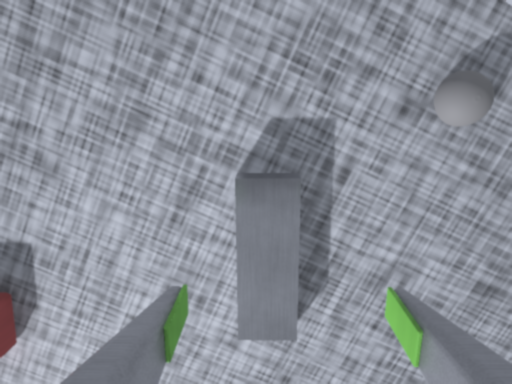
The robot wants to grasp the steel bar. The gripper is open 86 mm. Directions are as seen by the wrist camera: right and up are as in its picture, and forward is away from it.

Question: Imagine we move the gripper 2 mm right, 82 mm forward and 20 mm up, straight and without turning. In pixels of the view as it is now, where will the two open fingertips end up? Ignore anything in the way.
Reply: (214, 232) and (343, 233)

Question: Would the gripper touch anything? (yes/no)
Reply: no

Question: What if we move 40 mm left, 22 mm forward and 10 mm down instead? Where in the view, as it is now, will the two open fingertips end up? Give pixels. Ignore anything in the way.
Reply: (117, 306) and (289, 308)

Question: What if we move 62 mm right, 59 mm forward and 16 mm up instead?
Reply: (309, 242) and (452, 243)
